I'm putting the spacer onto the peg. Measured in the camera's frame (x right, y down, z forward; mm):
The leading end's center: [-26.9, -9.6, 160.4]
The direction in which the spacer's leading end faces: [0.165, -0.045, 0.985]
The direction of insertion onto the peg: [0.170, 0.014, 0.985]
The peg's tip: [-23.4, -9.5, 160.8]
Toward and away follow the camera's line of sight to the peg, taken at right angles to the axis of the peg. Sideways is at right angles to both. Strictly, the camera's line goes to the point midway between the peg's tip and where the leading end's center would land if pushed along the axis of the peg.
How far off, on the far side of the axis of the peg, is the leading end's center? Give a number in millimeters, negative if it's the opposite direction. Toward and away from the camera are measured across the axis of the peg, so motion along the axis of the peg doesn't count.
3
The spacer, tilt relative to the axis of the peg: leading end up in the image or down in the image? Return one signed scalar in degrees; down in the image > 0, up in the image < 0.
-3
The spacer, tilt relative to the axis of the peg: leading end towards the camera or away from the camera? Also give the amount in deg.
1 degree away
